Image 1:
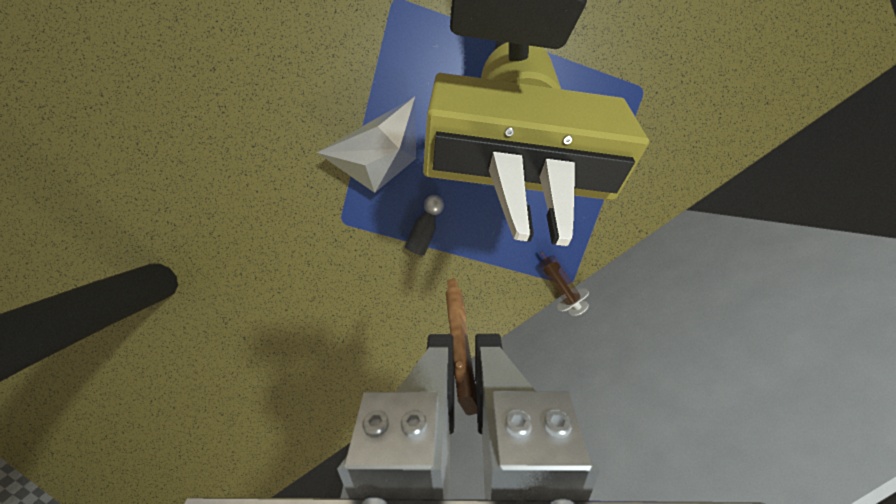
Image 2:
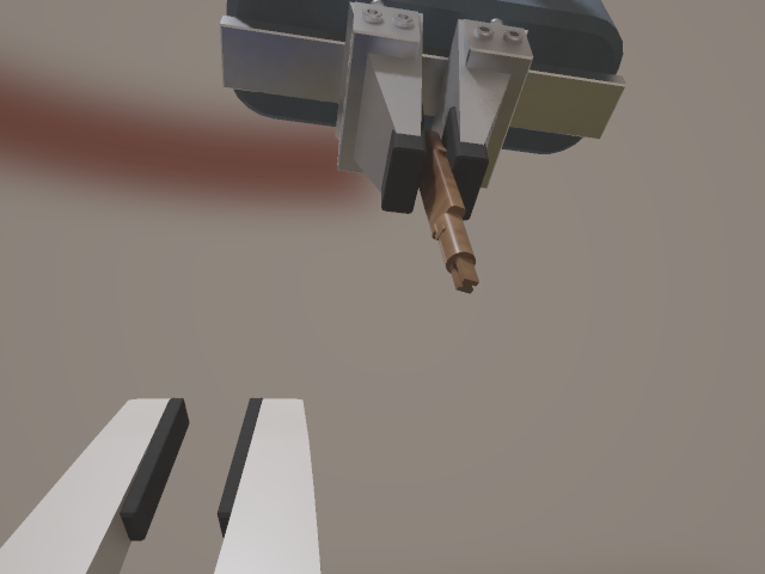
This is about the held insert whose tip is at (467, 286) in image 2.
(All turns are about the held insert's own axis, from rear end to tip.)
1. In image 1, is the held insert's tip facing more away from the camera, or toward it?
away

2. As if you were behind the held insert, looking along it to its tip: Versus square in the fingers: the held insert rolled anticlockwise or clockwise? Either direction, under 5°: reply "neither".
anticlockwise
